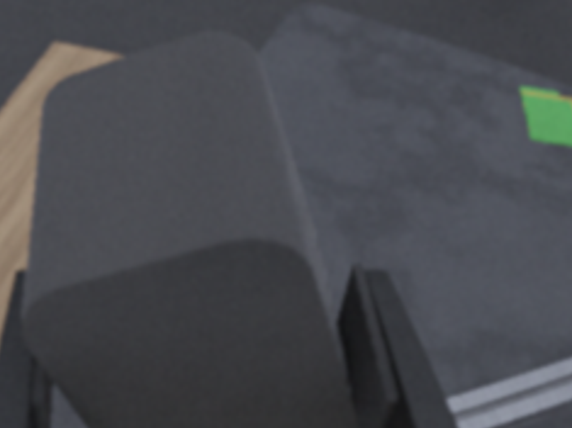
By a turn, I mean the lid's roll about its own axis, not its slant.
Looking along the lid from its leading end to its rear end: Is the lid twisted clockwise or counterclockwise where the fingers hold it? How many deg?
22 degrees clockwise
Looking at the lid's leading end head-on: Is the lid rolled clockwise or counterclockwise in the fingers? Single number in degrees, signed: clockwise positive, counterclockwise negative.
+22
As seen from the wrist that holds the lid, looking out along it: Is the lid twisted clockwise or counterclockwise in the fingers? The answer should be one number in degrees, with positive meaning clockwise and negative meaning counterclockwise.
-22
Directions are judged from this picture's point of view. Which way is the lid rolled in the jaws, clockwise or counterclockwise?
Counterclockwise
